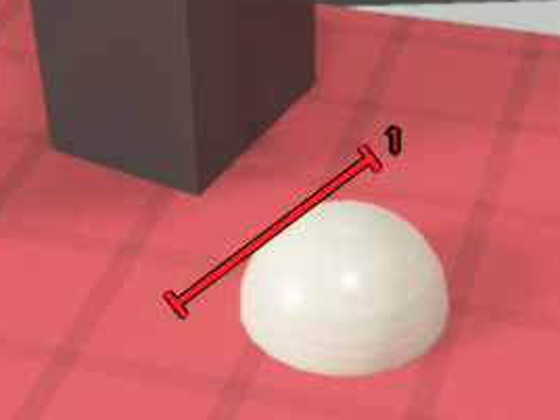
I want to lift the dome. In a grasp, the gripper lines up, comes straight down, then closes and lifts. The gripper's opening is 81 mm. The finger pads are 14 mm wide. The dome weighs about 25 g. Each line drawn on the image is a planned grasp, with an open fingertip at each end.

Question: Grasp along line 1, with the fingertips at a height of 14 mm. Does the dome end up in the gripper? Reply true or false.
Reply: false
